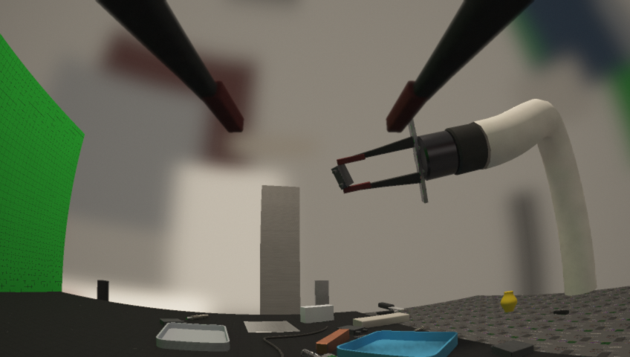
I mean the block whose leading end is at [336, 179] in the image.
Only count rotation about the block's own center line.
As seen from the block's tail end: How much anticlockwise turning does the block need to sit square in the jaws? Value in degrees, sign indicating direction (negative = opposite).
15.9
